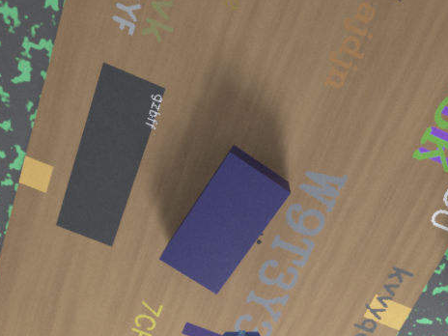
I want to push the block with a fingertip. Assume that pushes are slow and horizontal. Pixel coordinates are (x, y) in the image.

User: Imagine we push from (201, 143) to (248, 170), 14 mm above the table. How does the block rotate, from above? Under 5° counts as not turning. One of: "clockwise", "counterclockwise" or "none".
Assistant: clockwise

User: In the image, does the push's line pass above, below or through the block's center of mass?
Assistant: Above it

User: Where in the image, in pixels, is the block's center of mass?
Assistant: (225, 219)
